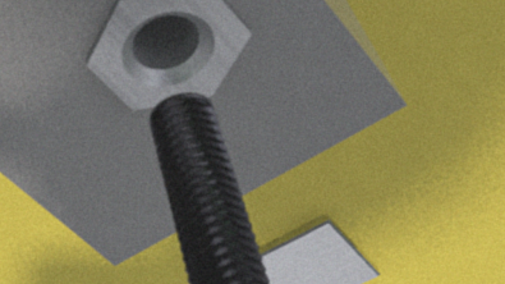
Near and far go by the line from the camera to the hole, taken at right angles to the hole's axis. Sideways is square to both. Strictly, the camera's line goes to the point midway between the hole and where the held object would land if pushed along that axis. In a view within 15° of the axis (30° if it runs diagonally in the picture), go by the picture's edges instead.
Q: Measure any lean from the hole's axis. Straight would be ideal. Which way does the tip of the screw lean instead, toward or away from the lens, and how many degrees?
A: Toward the lens, 6°
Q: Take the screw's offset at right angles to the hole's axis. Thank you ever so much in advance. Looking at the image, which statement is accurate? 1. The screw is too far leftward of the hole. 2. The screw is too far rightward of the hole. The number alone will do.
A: 1
